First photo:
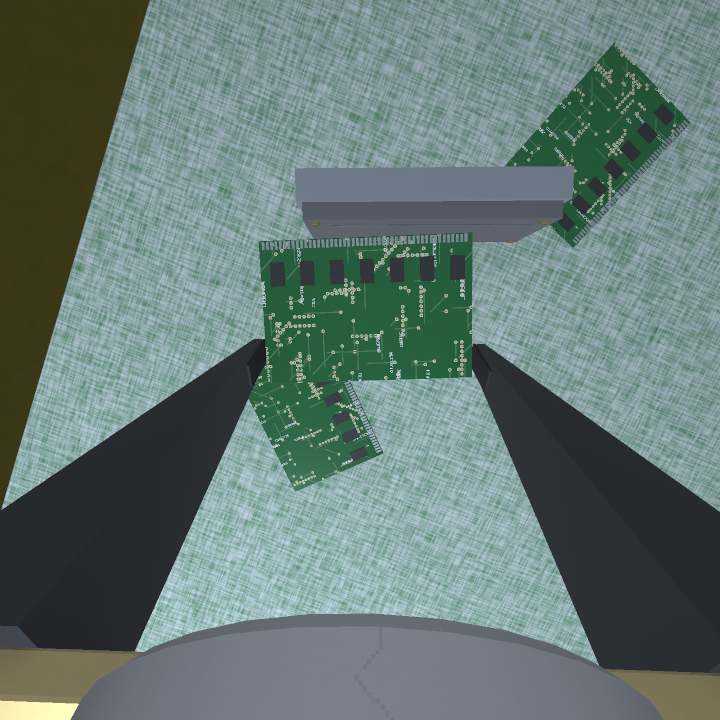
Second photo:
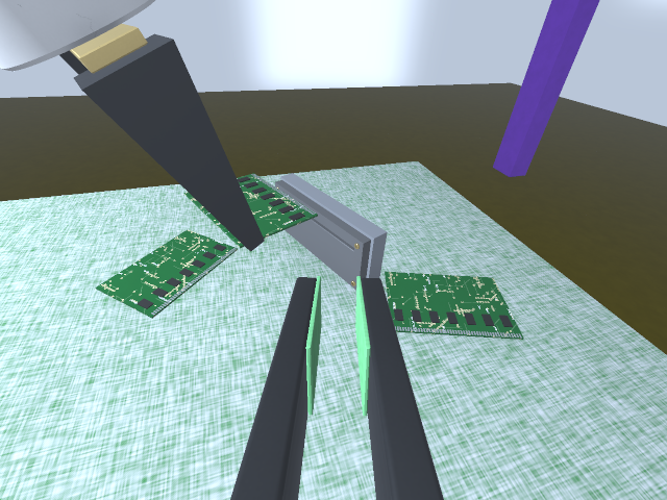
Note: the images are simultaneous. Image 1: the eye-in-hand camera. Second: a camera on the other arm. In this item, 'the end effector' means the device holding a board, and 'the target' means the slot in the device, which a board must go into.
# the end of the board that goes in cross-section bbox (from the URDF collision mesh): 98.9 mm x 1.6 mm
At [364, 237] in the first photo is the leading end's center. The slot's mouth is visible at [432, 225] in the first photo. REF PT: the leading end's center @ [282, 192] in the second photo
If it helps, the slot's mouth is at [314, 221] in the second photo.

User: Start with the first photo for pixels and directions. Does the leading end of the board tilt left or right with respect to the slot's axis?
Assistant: left
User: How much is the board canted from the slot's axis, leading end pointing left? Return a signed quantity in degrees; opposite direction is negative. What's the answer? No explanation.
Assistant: 2
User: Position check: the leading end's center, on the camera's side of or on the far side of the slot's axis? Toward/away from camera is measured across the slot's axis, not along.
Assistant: camera's side
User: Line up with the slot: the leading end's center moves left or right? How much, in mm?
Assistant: right, 32.4 mm
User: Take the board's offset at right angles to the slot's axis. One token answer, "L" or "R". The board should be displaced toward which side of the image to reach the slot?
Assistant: R
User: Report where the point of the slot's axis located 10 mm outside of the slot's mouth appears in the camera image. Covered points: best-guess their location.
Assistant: [431, 245]
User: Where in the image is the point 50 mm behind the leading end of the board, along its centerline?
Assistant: [368, 344]
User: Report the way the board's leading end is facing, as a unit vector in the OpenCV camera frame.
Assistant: [-0.04, -0.99, -0.11]
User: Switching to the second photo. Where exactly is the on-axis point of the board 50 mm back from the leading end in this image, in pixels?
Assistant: [229, 210]
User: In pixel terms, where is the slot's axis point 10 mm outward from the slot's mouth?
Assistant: [305, 224]
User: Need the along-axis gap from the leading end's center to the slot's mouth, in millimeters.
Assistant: 9.2 mm
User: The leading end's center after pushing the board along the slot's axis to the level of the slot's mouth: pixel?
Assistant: [291, 189]
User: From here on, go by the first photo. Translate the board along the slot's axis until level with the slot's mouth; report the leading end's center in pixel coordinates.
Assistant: [364, 216]
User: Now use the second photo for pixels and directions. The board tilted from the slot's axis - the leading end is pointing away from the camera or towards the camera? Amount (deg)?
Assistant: away, 1°
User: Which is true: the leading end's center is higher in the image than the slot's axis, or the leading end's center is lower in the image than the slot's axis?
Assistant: higher
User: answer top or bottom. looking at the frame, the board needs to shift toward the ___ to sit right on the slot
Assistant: bottom
